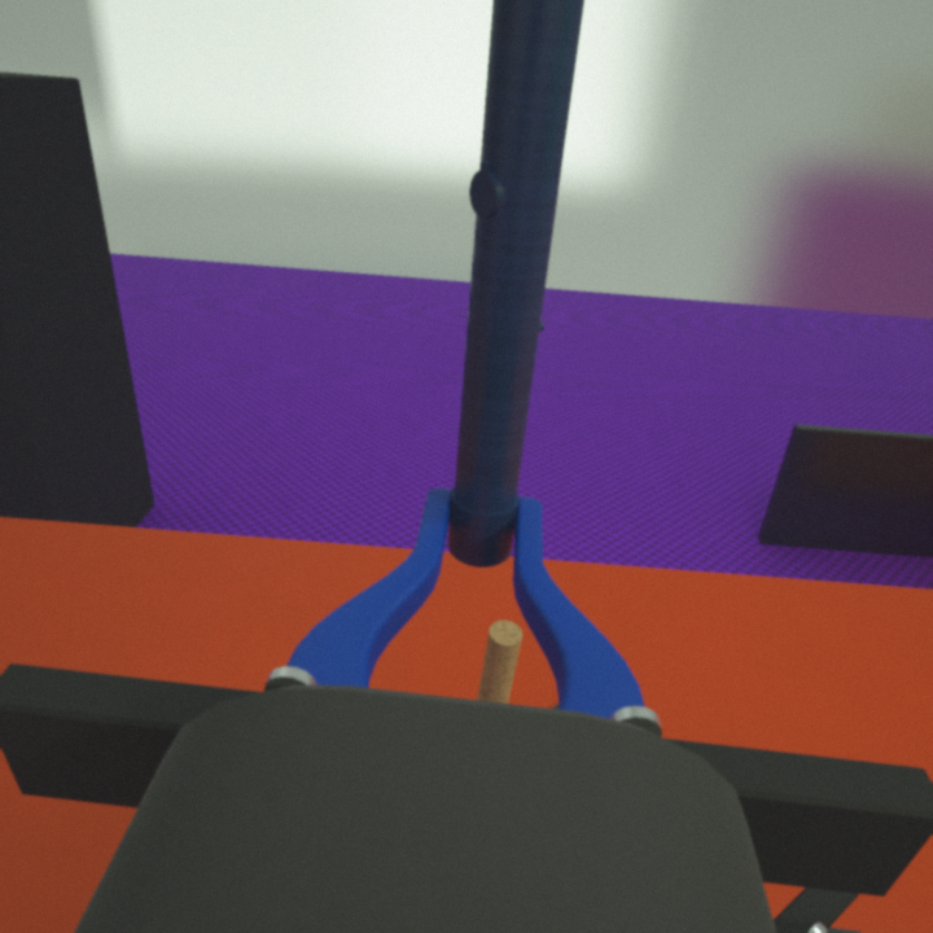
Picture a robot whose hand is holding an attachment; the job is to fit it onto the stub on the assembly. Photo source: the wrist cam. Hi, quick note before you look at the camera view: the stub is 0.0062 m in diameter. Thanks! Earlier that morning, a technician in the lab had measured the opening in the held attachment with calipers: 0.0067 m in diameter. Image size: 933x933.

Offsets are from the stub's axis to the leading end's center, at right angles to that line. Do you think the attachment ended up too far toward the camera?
No
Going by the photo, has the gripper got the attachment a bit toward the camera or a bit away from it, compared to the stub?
A bit away from the camera, 7.6 mm.
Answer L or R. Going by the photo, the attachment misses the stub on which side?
L
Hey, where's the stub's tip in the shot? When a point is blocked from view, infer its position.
(505, 632)
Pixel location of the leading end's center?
(479, 547)
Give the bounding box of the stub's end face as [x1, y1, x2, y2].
[489, 620, 522, 645]
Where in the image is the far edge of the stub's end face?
(507, 620)
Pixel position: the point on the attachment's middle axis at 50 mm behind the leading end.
(508, 277)
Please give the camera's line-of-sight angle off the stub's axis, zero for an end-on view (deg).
44.6°
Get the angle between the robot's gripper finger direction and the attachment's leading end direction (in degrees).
90.0°
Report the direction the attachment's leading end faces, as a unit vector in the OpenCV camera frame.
[-0.08, 0.84, 0.53]
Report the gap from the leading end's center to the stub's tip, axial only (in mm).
12.3 mm
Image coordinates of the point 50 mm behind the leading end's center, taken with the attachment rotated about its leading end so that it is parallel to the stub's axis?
(520, 279)
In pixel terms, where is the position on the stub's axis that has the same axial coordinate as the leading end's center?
(515, 582)
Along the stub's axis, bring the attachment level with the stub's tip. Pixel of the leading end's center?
(472, 596)
